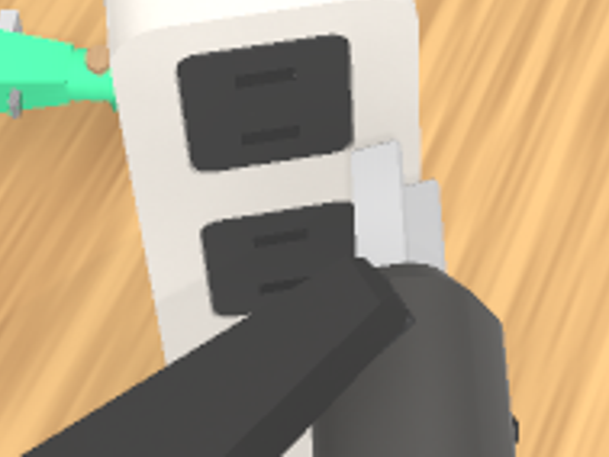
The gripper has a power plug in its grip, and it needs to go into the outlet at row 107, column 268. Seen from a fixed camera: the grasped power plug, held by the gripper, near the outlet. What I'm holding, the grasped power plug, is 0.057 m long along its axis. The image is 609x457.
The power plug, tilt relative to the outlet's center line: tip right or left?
Right
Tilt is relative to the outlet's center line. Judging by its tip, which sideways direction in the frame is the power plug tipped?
Right
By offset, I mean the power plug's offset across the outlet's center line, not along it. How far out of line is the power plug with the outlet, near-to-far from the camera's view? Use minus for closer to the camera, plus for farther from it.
+10.6 mm
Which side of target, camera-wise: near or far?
Far.
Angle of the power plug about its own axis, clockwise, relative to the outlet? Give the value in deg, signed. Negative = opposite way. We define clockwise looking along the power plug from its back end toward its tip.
-23
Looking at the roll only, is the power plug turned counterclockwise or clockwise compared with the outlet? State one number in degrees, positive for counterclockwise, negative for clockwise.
23
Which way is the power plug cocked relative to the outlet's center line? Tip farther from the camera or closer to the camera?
Closer
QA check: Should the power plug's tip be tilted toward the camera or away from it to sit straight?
The tip should be tilted 6° away from the camera.
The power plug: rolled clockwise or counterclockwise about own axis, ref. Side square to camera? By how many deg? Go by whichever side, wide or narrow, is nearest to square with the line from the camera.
Counterclockwise, 21°
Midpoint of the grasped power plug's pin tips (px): [395, 165]
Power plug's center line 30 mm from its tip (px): [411, 398]
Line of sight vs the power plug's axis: 64°
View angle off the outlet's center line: 56°
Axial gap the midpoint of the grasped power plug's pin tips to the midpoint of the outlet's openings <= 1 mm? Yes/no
No
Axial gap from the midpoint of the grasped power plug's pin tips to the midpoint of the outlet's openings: 5.2 mm
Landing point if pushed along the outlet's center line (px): [388, 131]
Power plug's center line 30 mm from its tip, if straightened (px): [437, 383]
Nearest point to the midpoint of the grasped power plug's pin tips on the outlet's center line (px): [273, 142]
